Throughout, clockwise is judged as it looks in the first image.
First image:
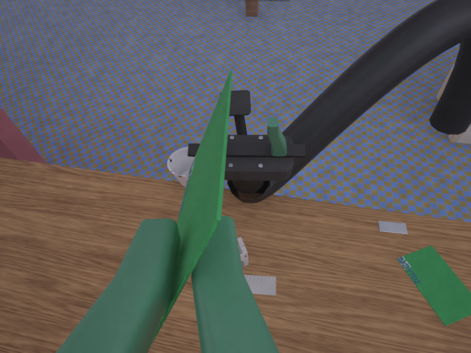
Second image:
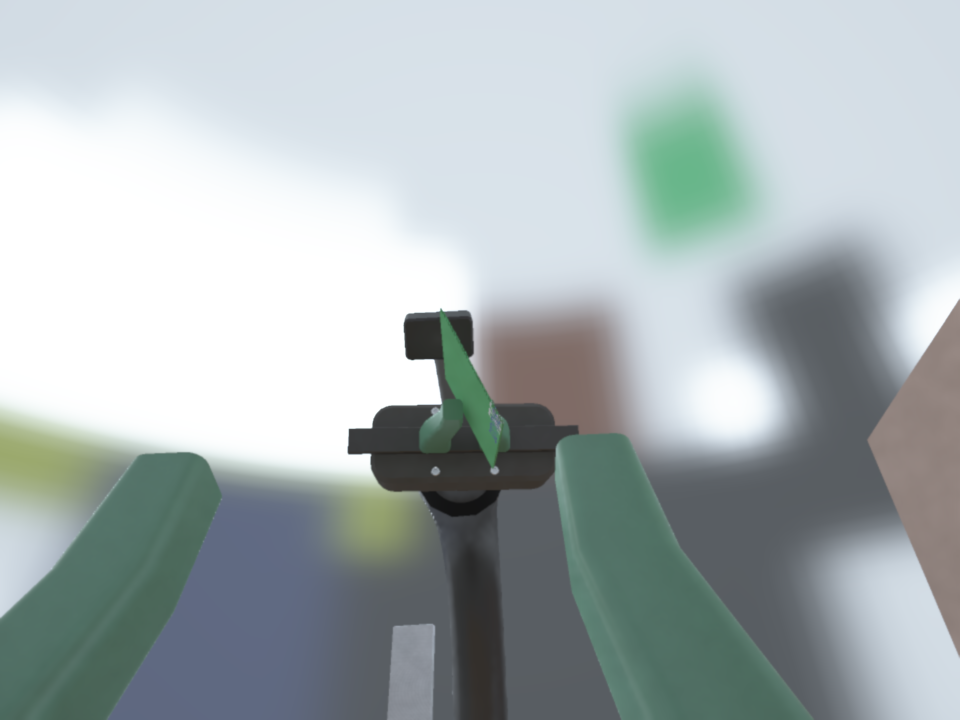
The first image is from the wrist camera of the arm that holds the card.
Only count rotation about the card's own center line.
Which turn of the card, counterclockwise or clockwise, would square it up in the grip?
Counterclockwise
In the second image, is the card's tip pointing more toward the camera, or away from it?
Toward
